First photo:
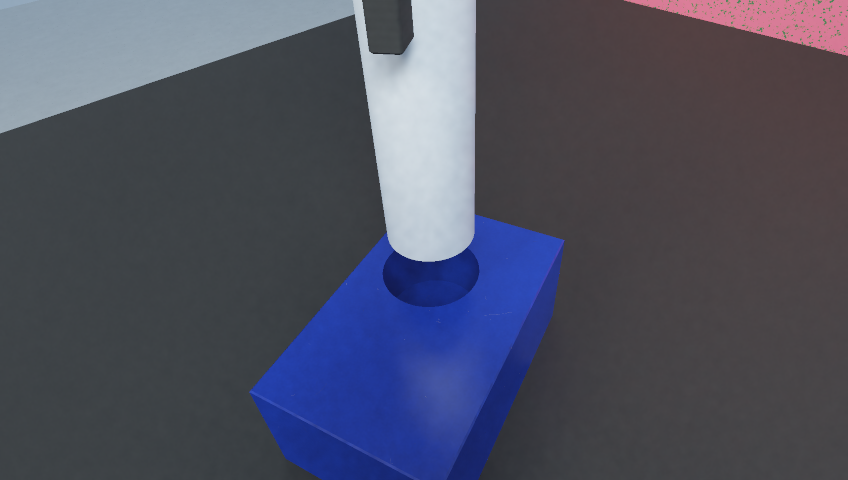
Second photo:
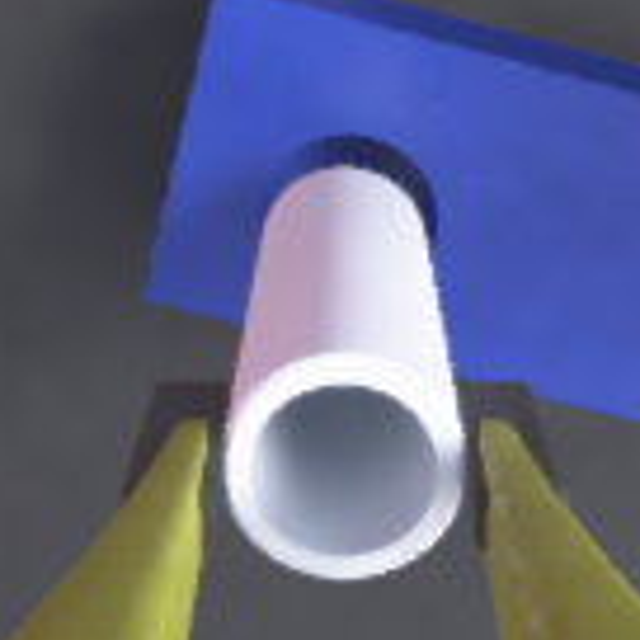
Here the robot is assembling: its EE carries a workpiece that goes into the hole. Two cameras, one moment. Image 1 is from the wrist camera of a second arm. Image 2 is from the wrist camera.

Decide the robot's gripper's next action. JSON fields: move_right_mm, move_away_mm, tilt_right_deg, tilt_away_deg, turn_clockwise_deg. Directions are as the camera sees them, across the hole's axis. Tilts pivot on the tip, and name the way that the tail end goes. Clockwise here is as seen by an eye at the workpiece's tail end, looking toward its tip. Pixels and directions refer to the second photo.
{"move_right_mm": 0.8, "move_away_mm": 0.9, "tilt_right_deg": 0, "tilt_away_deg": 0, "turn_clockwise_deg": 0}
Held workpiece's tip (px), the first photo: [430, 230]
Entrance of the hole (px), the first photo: [430, 269]
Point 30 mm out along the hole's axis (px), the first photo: [425, 204]
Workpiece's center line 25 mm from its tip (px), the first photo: [426, 168]
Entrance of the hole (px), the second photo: [347, 222]
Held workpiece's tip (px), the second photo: [343, 246]
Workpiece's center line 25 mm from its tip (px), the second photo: [343, 292]
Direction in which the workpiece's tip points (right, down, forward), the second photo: [0.00, -0.27, 0.96]
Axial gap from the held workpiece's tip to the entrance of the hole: 1.8 cm
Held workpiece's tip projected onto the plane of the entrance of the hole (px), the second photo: [343, 218]
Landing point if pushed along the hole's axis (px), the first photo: [433, 268]
